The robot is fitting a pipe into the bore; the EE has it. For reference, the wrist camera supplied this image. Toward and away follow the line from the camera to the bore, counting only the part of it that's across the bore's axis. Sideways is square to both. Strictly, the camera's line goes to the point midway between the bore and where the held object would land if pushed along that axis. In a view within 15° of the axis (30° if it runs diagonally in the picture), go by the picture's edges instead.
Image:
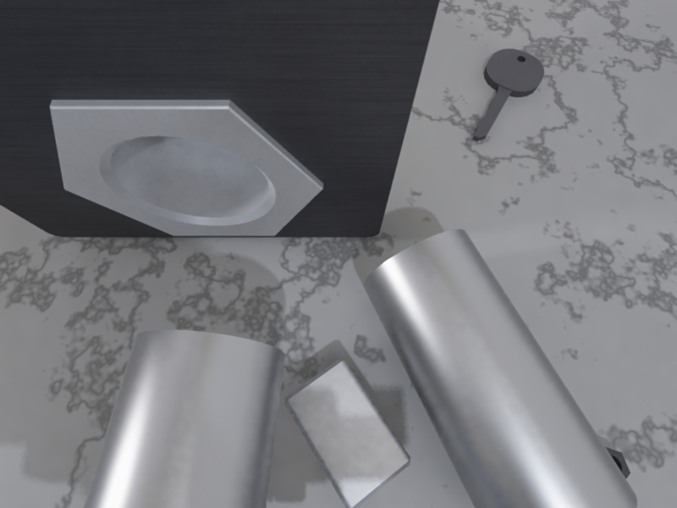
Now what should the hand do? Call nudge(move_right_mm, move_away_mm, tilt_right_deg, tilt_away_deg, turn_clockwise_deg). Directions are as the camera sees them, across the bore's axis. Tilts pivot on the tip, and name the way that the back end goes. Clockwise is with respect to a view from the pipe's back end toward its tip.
nudge(-10.7, -6.5, 5, 2, 0)

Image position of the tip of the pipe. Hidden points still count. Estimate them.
x=213, y=348

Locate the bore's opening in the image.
x=193, y=189

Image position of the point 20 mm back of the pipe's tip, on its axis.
x=195, y=434

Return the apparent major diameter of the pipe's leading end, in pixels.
150

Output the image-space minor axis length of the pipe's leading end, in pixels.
26

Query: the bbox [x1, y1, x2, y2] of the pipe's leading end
[136, 329, 285, 362]

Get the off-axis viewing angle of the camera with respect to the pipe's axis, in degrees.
80.1

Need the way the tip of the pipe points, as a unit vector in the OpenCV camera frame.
[0.07, -0.90, 0.44]

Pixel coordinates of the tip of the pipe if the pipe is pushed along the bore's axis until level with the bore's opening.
x=230, y=207
